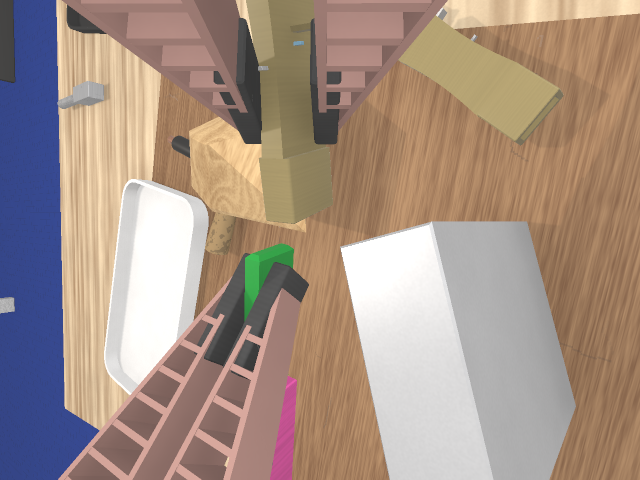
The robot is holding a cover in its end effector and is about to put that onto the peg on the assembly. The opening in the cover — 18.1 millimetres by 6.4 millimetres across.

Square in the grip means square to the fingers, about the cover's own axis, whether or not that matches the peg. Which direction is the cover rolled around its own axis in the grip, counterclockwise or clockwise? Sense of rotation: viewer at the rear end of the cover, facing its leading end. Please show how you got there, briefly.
Across its leading end, its midline runs from [287, 211] to [315, 213]
Square in the fingers, that would run from [284, 213] to [318, 211]
So it's rolled about 31° clockwise
Answer: Clockwise
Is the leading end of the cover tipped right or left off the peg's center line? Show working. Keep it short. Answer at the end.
Leading end at [301, 212]
50 mm back along its center line: [285, 36]
If it were straight, that would be at [309, 36]
The difference has a component of 24.8 px left
At about 3.65 px/mm, that's 24.8 / 3.65 = 6.8 mm
Its rear end leans asin(6.8 / 50) = 8° that way, so its leading end points right
Answer: Right
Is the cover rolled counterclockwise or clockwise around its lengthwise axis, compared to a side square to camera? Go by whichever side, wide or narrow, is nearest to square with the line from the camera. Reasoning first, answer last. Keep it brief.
Across its leading end, its midline runs from [287, 211] to [315, 213]
Square to the camera, that would run from [283, 214] to [318, 211]
So it's rolled about 35° clockwise
Answer: Clockwise
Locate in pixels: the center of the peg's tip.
[270, 249]
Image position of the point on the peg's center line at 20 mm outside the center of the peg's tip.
[272, 187]
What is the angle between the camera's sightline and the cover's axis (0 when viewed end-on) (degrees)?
75 degrees
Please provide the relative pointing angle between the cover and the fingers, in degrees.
62 degrees
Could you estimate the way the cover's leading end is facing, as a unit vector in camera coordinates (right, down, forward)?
[0.07, 0.94, 0.33]
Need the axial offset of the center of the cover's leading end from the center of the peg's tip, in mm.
12.8 mm
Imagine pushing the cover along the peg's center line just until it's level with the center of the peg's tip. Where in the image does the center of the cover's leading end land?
[299, 251]
